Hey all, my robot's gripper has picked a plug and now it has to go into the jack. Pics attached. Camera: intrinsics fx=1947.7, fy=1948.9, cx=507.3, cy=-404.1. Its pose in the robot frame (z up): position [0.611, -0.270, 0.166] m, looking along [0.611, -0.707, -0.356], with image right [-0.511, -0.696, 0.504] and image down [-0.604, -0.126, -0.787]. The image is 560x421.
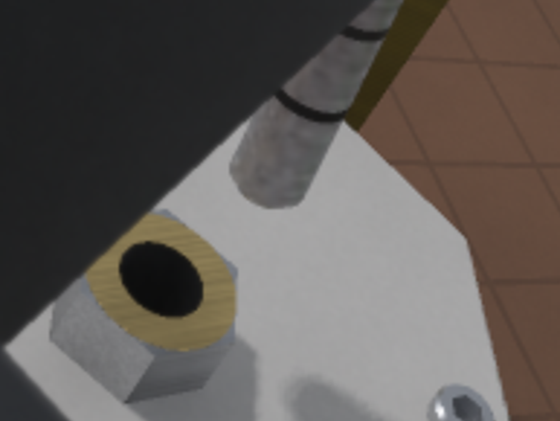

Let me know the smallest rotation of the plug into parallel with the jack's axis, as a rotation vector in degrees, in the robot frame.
[0, -9, 0]
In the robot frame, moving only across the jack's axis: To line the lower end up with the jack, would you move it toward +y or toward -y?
+y
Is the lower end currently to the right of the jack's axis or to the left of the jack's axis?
right
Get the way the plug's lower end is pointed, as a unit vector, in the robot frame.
[-0.15, 0.01, -0.99]
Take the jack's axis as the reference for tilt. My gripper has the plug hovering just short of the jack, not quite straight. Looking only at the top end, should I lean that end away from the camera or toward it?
Toward the camera.
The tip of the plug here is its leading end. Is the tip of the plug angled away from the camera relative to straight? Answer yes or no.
no
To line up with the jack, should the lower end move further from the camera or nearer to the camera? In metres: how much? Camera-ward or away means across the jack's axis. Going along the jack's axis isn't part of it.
nearer, 0.0051 m
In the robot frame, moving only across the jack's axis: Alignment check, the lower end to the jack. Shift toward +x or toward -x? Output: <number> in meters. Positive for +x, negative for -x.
-0.0010
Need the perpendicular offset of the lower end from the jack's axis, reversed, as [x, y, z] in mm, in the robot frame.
[-1.0, 5.6, 0.0]
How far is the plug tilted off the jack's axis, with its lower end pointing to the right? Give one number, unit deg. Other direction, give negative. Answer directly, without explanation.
7
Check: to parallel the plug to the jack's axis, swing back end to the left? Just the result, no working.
no
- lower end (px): (262, 189)
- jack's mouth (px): (161, 279)
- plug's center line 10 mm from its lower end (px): (313, 85)
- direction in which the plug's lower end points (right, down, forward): [-0.42, 0.87, 0.25]
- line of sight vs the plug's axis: 57°
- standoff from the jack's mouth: 0.0082 m
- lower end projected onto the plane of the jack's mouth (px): (214, 260)
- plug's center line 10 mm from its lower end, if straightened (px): (323, 99)
